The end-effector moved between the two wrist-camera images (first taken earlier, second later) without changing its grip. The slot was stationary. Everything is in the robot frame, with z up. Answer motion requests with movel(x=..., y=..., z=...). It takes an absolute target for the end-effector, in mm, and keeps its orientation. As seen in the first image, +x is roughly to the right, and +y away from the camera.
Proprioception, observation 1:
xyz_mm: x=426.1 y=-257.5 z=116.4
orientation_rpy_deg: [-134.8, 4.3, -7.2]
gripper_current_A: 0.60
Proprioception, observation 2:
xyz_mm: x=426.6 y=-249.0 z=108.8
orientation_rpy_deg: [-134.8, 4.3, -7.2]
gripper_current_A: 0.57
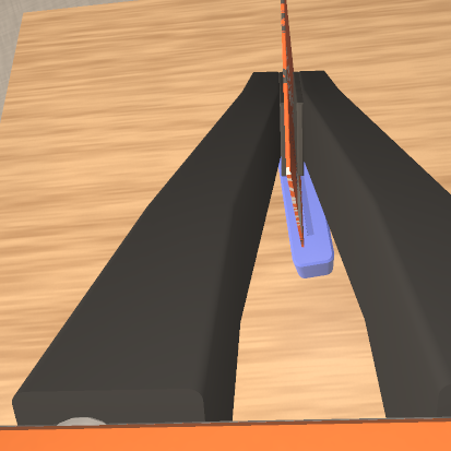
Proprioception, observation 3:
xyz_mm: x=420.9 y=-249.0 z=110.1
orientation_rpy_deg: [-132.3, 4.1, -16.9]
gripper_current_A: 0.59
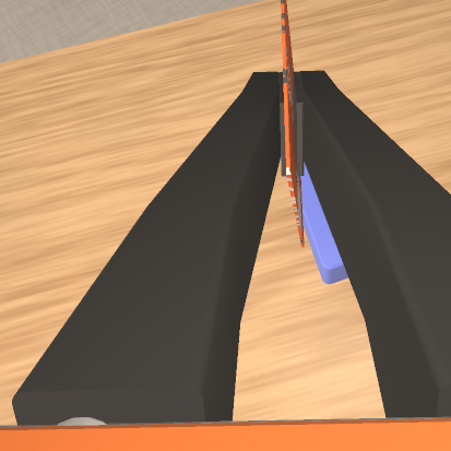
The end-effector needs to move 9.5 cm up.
movel(x=420.9, y=-249.0, z=205.1)
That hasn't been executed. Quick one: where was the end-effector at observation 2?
x=426.6 y=-249.0 z=108.8
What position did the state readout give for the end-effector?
x=420.9 y=-249.0 z=110.1
